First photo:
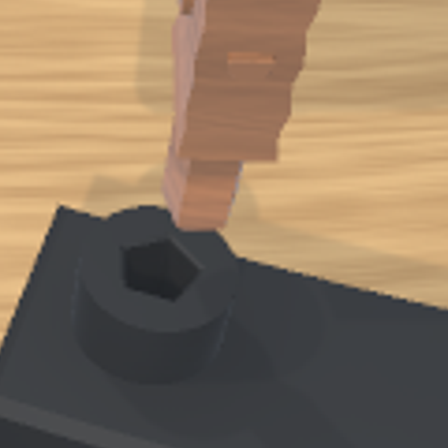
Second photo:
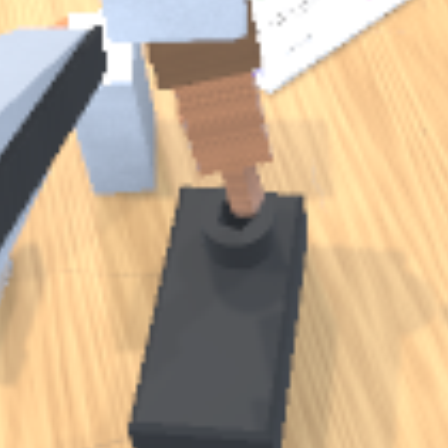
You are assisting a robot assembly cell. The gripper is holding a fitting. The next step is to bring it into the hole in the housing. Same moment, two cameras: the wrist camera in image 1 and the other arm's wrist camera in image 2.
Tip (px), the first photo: (198, 204)
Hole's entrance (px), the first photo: (159, 266)
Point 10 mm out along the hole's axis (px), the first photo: (171, 209)
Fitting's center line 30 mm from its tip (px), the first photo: (239, 16)
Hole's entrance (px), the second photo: (236, 213)
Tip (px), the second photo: (246, 202)
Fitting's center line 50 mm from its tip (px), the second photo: (206, 51)
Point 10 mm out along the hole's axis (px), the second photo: (233, 188)
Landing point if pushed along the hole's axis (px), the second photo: (248, 223)
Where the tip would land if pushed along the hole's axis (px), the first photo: (187, 252)
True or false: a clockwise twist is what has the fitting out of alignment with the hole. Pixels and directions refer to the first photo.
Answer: False
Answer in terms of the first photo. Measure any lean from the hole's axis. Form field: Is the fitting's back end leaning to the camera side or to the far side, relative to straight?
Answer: The back end leans 5.2° to the camera side.
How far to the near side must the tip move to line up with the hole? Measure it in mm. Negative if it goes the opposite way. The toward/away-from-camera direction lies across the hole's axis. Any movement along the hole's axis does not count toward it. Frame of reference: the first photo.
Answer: 3
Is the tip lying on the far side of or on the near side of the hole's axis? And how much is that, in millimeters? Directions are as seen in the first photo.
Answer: Far side, 3 mm
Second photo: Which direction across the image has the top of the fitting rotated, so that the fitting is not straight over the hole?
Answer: Left
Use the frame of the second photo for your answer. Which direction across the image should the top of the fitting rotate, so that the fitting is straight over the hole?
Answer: Right
